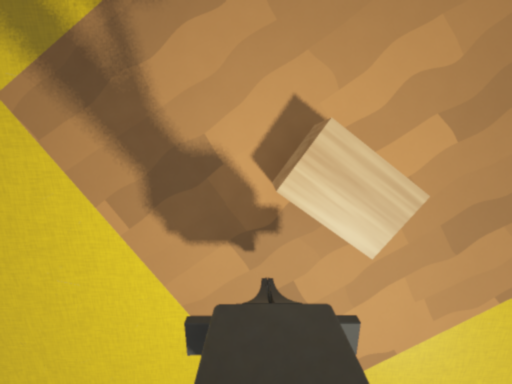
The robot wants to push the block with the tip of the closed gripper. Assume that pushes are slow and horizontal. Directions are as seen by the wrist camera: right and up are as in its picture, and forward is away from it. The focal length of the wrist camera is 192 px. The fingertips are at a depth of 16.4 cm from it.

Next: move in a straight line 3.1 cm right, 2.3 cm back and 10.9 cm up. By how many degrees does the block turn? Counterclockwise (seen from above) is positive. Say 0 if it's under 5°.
-39
